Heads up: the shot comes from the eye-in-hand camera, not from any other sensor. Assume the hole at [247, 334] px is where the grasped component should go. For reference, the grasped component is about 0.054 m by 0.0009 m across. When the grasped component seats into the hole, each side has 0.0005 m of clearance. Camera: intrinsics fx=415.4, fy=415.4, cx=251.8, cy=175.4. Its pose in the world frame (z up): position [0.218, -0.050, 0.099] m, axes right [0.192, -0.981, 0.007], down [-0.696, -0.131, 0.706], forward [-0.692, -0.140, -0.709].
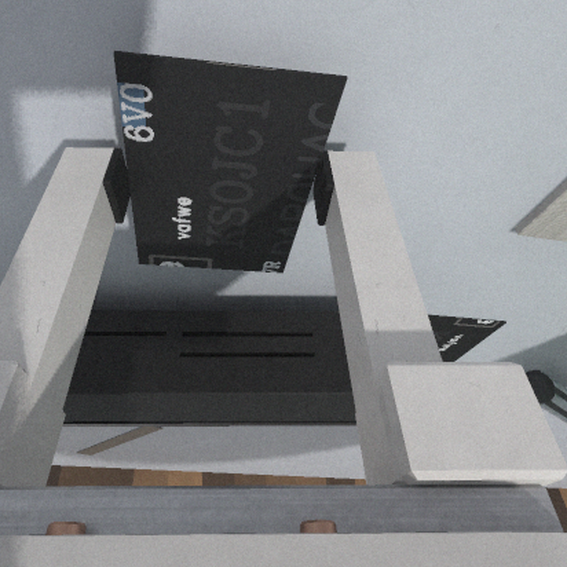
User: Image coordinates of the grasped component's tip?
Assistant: (212, 268)
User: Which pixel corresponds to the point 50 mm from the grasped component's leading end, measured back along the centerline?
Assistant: (222, 174)
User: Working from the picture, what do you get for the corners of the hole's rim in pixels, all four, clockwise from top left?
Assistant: (183, 331), (311, 332), (312, 336), (183, 336)
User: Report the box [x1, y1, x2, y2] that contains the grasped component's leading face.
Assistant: [142, 262, 279, 273]
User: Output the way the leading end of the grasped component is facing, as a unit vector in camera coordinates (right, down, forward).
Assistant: [-0.13, 0.70, 0.70]
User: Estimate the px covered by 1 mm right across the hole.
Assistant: 2.4
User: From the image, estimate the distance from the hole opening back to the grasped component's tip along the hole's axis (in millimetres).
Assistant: 35.4 mm
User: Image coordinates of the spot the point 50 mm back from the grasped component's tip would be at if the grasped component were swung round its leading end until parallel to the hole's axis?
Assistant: (204, 173)
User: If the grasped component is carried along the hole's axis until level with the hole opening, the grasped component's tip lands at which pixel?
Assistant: (215, 312)
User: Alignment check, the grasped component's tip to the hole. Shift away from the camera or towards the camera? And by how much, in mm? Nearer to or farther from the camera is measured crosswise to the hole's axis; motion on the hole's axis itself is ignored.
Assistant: towards, 10.1 mm
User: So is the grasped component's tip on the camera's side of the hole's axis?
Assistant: no
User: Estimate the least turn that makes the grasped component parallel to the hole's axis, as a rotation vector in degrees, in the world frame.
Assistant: [0, 0, 6]
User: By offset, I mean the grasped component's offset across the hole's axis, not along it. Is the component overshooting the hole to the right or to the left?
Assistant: left
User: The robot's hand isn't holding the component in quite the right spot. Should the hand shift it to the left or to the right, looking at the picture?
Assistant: It should shift it to the right.
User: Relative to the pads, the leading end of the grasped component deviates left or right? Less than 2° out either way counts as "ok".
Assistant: left
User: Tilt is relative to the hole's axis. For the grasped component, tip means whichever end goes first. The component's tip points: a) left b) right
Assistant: a
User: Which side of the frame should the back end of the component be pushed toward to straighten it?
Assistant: Left
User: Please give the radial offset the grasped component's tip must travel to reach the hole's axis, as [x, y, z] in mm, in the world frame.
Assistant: [2.4, -13.8, 9.4]
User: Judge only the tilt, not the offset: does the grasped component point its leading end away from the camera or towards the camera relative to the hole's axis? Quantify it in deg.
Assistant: away, 0.5°
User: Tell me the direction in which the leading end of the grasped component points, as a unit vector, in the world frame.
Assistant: [-1.00, -0.07, 0.00]
